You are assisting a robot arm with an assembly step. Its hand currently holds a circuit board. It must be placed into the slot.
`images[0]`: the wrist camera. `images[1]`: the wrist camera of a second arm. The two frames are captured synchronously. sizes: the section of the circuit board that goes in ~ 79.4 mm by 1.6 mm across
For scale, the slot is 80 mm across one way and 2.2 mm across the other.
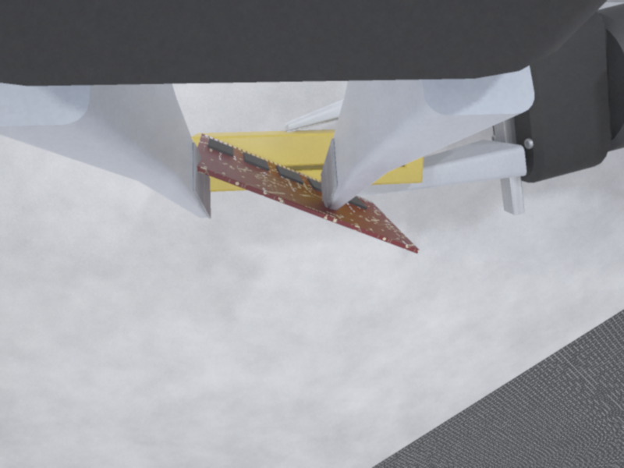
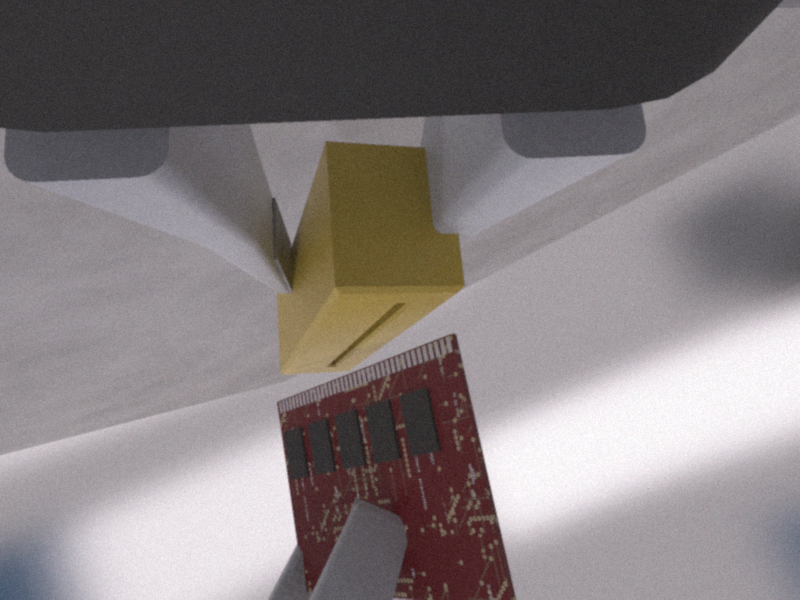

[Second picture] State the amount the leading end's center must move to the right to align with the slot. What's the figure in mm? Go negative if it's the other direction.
3
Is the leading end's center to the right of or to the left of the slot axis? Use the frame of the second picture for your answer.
left
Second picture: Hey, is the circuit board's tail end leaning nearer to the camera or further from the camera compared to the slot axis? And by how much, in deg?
1° nearer
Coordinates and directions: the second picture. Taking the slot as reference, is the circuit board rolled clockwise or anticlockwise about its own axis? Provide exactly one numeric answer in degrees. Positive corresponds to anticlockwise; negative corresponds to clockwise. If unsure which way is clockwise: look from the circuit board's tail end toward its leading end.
-24
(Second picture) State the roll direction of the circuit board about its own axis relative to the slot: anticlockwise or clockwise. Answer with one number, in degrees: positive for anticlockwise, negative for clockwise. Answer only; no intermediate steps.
-24
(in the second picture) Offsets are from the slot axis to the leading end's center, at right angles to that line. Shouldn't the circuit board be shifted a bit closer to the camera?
Yes
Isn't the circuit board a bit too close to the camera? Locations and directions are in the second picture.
No
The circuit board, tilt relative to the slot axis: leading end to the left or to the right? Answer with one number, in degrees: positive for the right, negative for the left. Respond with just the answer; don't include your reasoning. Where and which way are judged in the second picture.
-6
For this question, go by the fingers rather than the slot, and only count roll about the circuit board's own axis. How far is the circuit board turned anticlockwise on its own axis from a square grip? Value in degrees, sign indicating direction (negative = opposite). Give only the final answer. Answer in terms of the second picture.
-25
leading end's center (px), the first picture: (290, 170)
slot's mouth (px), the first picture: (318, 167)
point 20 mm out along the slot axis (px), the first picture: (325, 174)
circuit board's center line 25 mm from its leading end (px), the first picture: (299, 186)
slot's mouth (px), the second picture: (359, 343)
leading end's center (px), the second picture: (351, 373)
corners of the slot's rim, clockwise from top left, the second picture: (329, 366), (397, 305), (408, 305), (336, 365)
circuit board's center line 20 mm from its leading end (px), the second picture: (364, 447)
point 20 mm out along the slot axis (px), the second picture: (365, 422)
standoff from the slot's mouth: 6 mm
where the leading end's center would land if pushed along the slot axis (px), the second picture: (349, 351)
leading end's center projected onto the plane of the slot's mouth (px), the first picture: (289, 169)
